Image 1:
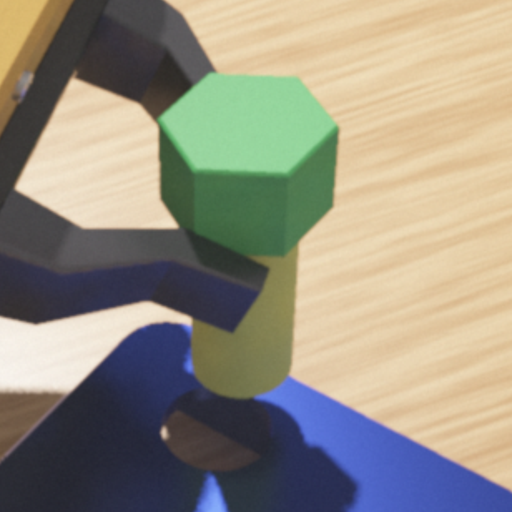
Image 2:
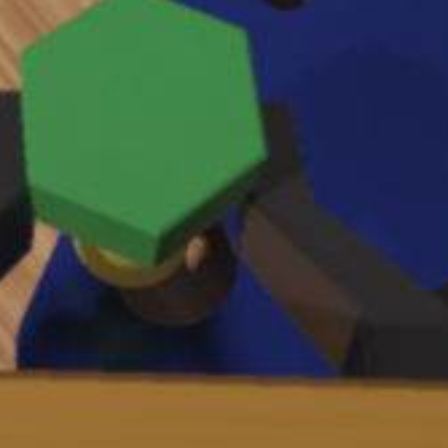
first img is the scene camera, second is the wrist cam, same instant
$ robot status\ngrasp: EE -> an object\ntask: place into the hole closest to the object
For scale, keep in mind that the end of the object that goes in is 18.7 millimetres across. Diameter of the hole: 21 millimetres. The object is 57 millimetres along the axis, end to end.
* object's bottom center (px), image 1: [241, 360]
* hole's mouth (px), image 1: [217, 427]
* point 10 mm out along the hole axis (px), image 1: [219, 393]
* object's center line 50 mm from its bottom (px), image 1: [246, 154]
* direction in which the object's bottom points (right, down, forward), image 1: [0.11, 0.67, 0.73]
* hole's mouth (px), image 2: [174, 261]
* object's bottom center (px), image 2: [133, 226]
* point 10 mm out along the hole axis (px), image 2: [178, 245]
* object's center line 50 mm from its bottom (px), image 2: [140, 123]
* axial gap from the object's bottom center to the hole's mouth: 12.0 mm
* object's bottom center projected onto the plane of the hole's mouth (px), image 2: [131, 245]
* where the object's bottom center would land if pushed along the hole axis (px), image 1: [238, 402]
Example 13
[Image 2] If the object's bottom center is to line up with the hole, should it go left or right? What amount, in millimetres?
right, 7.2 mm
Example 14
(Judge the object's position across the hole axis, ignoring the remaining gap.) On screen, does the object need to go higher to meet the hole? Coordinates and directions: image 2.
No
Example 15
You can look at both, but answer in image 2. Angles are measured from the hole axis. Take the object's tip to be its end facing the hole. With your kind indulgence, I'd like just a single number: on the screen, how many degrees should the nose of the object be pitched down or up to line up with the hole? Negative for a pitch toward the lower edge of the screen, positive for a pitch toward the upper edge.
-2.1°
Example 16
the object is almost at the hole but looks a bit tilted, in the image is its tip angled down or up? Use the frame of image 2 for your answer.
its tip is angled up.
